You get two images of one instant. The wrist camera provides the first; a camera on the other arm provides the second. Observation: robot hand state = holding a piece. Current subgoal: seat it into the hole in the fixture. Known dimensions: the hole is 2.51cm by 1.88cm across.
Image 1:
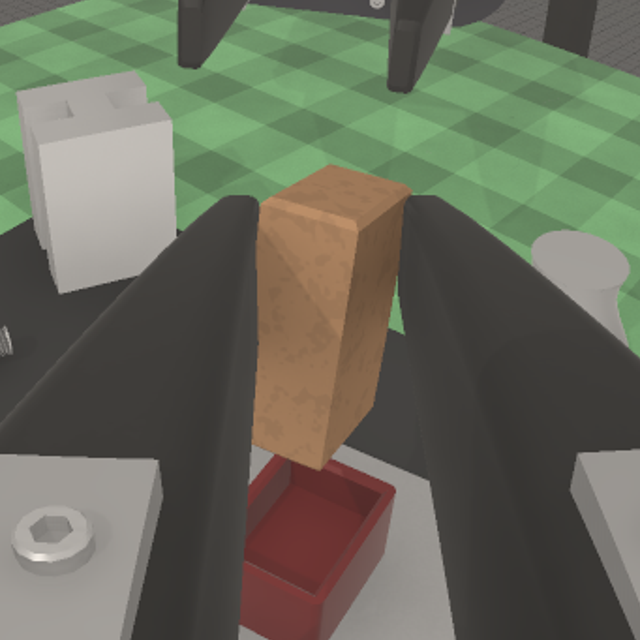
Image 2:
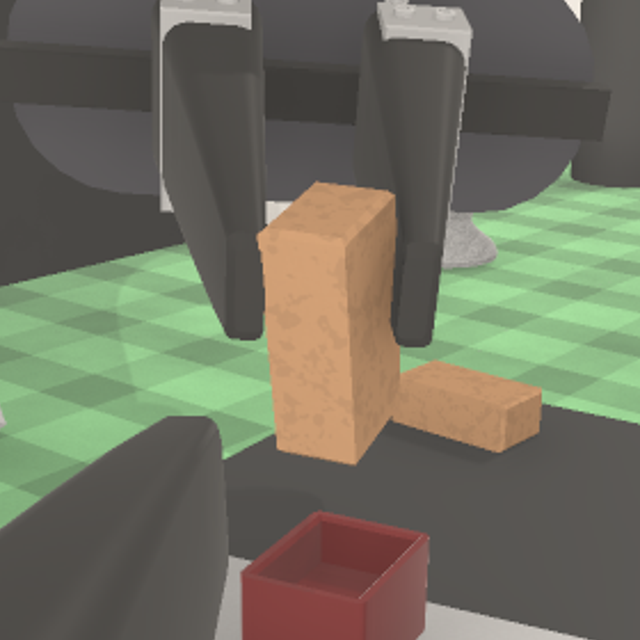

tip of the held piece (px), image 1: (306, 426)
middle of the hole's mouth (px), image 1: (302, 517)
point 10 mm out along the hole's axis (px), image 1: (304, 480)
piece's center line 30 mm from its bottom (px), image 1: (332, 250)
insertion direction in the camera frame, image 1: [-0.04, 0.82, 0.58]
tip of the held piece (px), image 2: (341, 430)
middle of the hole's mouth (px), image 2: (338, 554)
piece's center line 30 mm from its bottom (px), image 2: (331, 264)
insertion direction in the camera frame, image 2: [-0.04, 0.91, 0.41]
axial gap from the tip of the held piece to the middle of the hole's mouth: 23.0 mm
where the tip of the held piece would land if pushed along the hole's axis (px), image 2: (339, 554)
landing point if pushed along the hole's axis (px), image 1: (301, 517)
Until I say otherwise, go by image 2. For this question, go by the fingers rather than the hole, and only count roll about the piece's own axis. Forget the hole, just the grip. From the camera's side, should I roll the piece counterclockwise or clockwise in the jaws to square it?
counterclockwise
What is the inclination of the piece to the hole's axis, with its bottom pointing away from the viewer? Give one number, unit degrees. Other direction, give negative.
11
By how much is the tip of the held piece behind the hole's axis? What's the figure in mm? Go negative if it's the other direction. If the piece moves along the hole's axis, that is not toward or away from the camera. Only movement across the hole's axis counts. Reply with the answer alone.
0.0
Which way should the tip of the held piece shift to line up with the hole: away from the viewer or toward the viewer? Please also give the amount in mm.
0.0 mm
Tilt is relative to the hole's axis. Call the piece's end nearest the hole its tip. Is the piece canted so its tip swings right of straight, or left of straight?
Right
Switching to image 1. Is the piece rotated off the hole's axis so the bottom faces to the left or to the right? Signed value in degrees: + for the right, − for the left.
-4
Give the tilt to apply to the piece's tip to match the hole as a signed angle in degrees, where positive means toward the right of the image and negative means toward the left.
+4°
